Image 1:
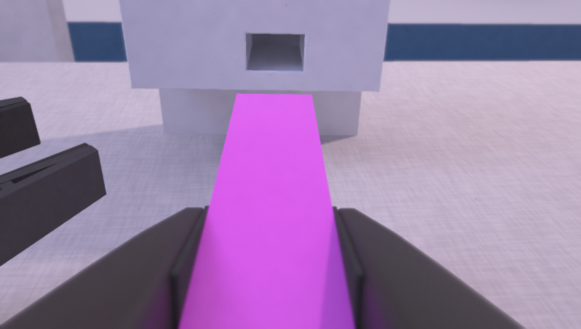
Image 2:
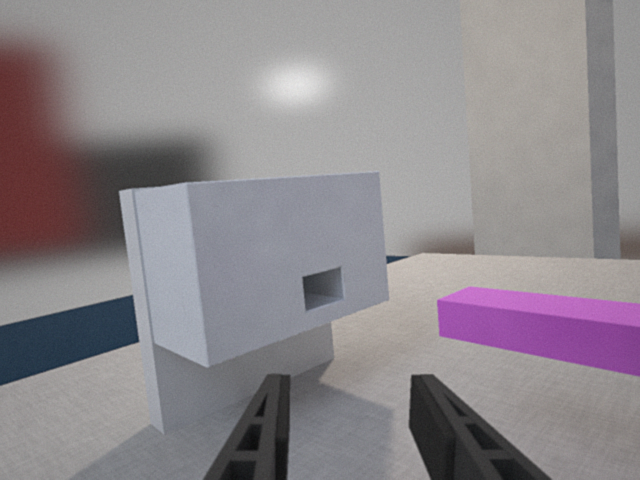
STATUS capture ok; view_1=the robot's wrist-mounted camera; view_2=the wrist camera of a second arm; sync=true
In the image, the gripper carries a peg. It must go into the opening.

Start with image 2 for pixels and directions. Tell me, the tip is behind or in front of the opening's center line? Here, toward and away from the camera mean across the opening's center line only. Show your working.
Image 2: tip at (454, 310), opening at (324, 288)
Image 1: tip at (274, 114), opening at (275, 53)
Let g be the gap along the axis, d the offset away from image 2's camera, and s the offset downward in image 2
s ≈ 1.2 mm
In image 2 it looks 50.2 mm out along the axis: 0.69 g + 0.72 d = 50.2
In image 1 it looks 0.4 mm across the axis (right is positive): 0.96 d - 0.29 s = 0.4
Solving: g = 71.9 mm, d = 0.8 mm
=> behind

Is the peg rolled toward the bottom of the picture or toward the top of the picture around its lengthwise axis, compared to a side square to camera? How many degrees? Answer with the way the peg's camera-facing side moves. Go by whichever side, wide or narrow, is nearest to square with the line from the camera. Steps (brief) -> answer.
Across its tip, its midline runs from (453, 292) to (456, 327)
Square to the camera, that would run from (456, 292) to (453, 328)
So it's rolled about 19° toward the bottom of the picture
=> down, 19°

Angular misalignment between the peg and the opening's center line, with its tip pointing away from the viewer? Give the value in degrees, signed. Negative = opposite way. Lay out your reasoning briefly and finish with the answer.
If it were straight, the peg would be seen about 60° from end-on
It's seen about 60° from end-on
Its tail end leans 60 - 60 = 0°
=> 0

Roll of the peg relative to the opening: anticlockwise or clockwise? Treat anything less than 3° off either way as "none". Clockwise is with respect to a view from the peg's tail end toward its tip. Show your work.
Across its tip, its midline runs from (453, 292) to (456, 327)
Matched to the opening, that would run from (453, 292) to (456, 327)
So it's rolled about 0°
=> none
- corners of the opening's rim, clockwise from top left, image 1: (245, 33), (304, 34), (303, 71), (246, 70)
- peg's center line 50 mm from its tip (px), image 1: (271, 198)
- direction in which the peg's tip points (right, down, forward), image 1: [-0.02, -0.47, 0.88]
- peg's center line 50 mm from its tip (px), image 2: (606, 332)
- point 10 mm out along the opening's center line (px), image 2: (339, 290)
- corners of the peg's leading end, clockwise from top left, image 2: (436, 299), (469, 286), (471, 319), (439, 336)
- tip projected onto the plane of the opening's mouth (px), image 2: (325, 291)
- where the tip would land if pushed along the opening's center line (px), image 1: (275, 56)
